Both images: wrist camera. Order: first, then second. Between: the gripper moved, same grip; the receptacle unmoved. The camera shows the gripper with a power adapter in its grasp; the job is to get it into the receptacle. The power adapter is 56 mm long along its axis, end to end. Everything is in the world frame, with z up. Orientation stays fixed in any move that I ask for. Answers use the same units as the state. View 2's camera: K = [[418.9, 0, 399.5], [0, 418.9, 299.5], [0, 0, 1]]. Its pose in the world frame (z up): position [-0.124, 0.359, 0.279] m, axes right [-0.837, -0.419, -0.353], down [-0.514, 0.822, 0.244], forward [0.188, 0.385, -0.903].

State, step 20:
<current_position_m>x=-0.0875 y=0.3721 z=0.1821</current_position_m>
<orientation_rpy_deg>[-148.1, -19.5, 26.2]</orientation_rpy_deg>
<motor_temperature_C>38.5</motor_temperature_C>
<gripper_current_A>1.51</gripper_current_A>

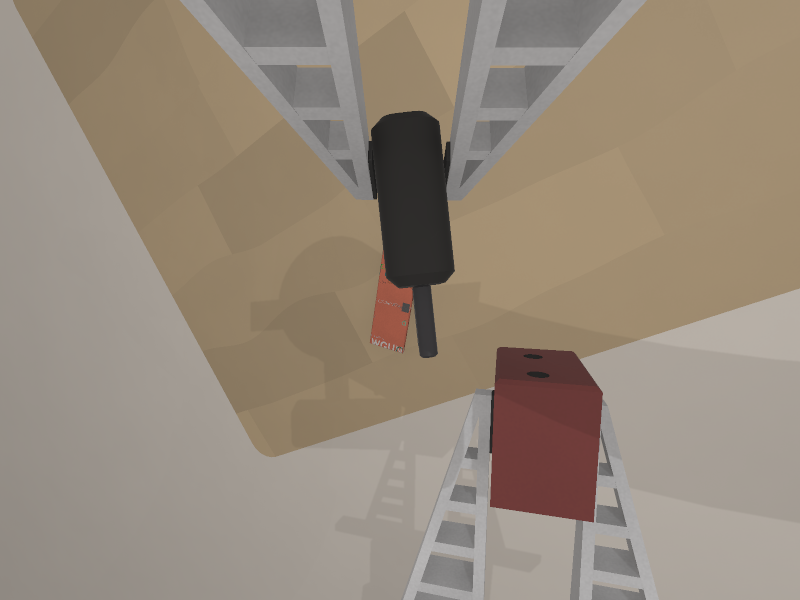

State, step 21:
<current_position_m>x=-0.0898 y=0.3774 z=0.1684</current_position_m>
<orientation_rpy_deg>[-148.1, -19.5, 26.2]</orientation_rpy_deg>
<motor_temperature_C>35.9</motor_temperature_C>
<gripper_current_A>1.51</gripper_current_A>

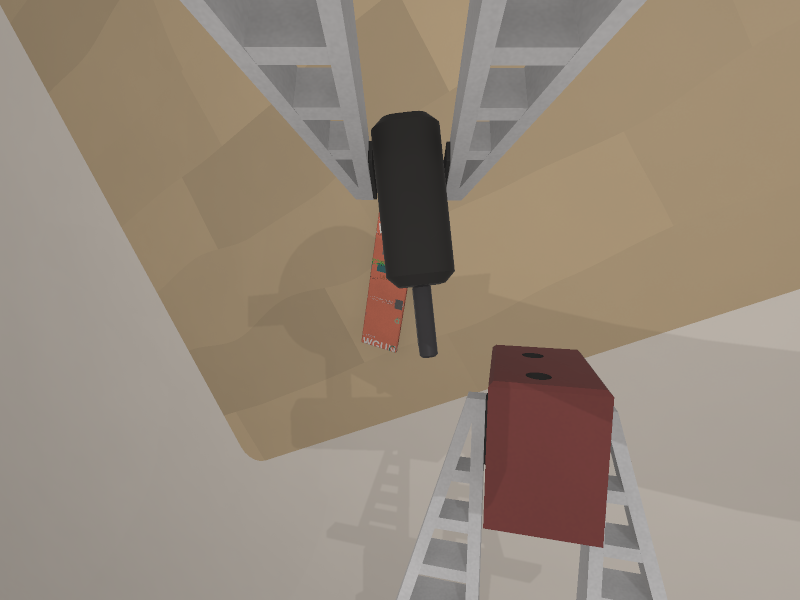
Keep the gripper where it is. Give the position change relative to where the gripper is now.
x=0.0000 y=0.0000 z=0.0000
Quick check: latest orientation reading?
[-148.1, -19.5, 26.2]
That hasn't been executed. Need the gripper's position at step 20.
x=-0.0875 y=0.3721 z=0.1821
